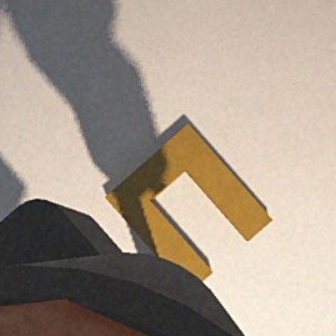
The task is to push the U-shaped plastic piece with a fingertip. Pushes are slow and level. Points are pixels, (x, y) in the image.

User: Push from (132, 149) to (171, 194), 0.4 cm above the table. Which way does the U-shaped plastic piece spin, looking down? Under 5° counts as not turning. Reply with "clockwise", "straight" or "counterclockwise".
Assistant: straight
